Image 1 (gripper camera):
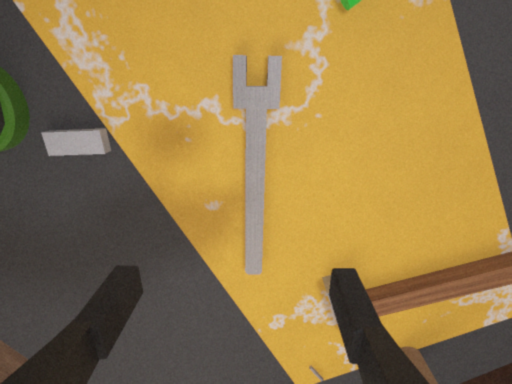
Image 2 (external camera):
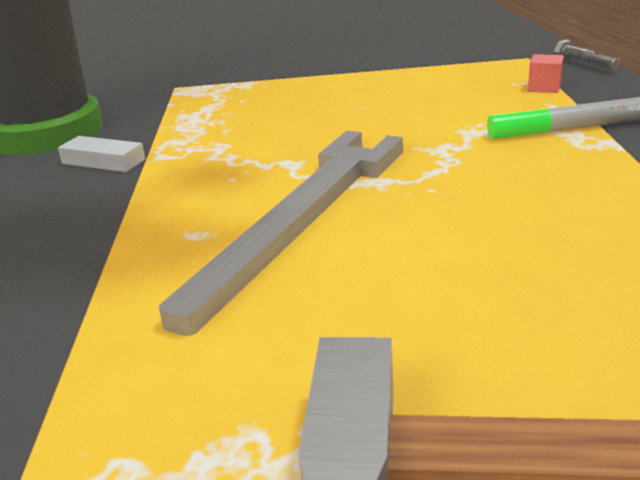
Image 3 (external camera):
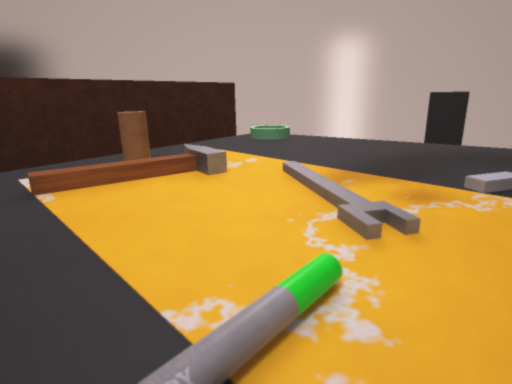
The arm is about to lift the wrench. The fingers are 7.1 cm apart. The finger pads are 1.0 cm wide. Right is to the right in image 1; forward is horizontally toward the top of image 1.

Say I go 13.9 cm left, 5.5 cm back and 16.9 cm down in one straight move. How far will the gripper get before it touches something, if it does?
All the way
